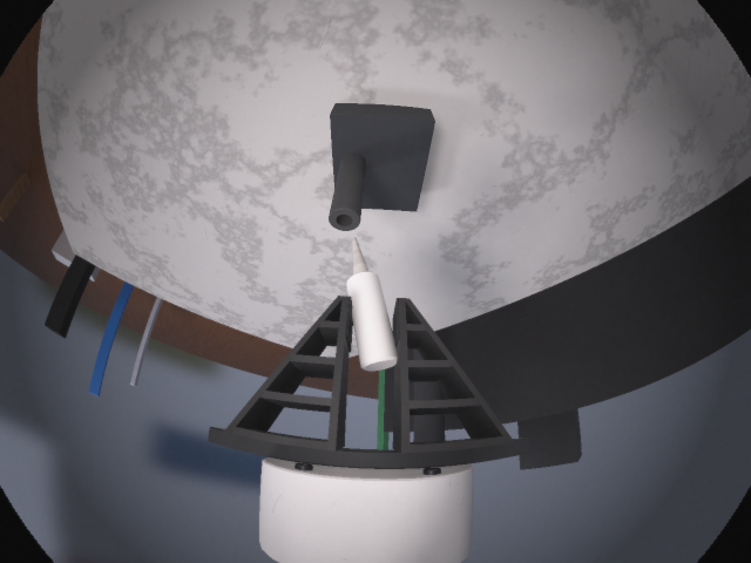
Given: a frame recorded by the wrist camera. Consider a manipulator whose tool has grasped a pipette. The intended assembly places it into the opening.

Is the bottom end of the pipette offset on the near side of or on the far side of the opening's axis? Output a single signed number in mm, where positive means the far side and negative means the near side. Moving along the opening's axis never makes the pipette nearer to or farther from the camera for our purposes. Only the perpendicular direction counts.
+0.9
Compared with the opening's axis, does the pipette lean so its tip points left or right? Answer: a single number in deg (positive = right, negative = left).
-12
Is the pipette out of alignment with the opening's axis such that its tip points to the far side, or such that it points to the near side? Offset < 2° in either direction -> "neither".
far side
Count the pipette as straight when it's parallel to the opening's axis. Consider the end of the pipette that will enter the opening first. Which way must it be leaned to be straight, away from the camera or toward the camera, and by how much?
Toward the camera, 3°
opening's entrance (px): (344, 220)
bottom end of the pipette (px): (354, 237)
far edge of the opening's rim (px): (343, 226)
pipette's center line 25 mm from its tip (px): (362, 278)
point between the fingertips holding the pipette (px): (373, 307)
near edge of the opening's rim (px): (344, 214)
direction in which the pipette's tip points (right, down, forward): [-0.19, -0.81, 0.55]
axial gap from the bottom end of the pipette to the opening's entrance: 10.4 mm
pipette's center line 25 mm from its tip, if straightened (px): (350, 279)
